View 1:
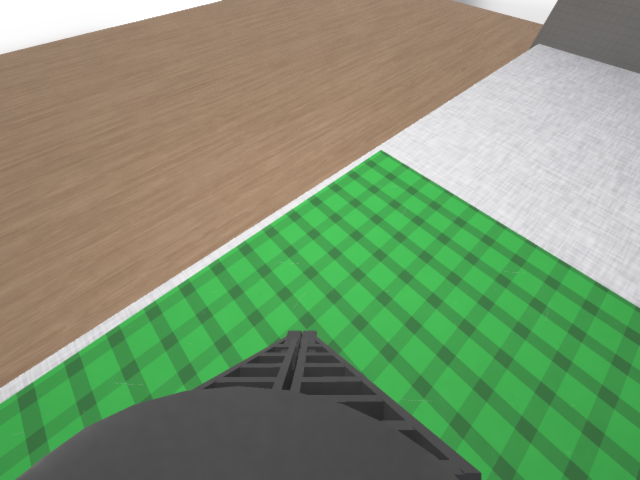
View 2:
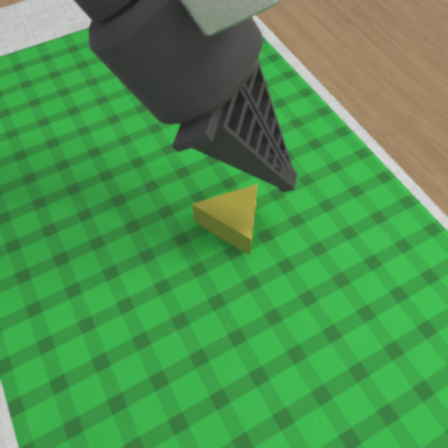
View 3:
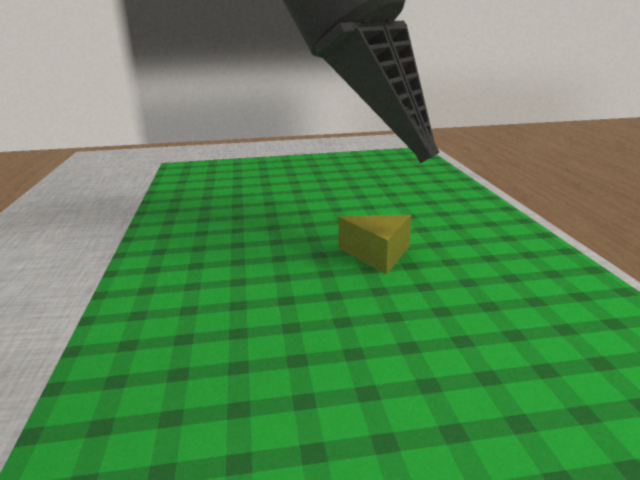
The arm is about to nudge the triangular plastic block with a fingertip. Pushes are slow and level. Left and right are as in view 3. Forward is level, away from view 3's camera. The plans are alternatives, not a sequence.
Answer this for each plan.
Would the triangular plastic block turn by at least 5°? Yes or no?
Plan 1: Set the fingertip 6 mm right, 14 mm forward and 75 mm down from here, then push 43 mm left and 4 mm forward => Yes
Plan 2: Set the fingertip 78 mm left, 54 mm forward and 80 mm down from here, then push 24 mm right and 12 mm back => No
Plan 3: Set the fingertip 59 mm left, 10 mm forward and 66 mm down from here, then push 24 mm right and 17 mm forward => No
